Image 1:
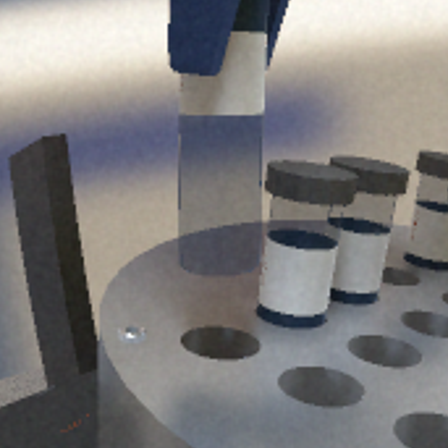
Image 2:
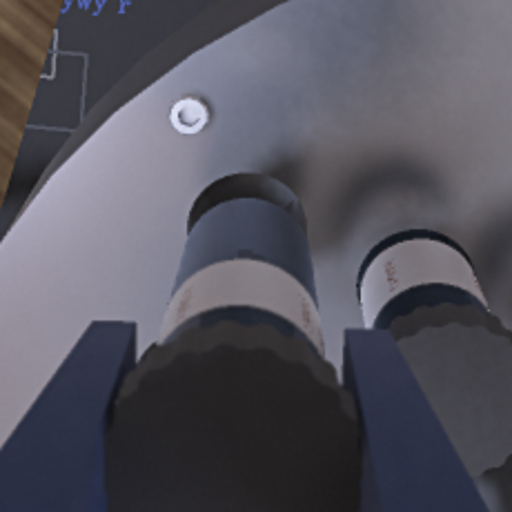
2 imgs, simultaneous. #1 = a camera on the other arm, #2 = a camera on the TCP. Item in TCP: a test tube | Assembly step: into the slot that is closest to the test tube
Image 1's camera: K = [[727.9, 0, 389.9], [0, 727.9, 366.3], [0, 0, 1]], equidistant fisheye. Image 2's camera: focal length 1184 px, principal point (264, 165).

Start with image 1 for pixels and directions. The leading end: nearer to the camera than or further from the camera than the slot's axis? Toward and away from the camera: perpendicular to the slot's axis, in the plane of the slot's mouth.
further
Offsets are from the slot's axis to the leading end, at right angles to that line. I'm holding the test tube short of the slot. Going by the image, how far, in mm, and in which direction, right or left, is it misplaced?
2.1 mm, left
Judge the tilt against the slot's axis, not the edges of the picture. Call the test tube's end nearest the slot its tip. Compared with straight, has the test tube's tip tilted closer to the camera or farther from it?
Closer to the camera.
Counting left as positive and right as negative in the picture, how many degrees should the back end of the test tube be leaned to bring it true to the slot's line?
-6°
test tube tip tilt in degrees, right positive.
6
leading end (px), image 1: (219, 266)
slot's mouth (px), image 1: (220, 342)
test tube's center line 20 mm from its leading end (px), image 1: (220, 183)
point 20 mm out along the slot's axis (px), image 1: (228, 265)
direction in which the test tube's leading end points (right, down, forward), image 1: [-0.07, 0.92, 0.39]
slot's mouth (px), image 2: (247, 229)
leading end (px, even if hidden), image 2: (247, 259)
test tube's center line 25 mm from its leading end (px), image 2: (244, 308)
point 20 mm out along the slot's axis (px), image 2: (244, 275)
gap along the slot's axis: 19.2 mm
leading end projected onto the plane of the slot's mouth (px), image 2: (249, 216)
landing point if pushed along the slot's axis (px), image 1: (212, 339)
